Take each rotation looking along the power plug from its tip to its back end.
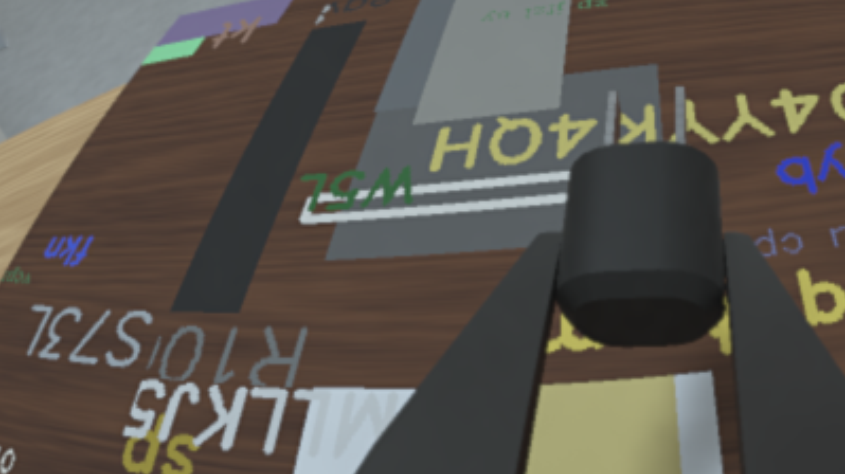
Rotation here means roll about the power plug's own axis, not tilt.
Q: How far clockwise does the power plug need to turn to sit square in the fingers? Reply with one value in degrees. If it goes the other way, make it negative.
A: -5
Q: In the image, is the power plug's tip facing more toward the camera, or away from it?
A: away
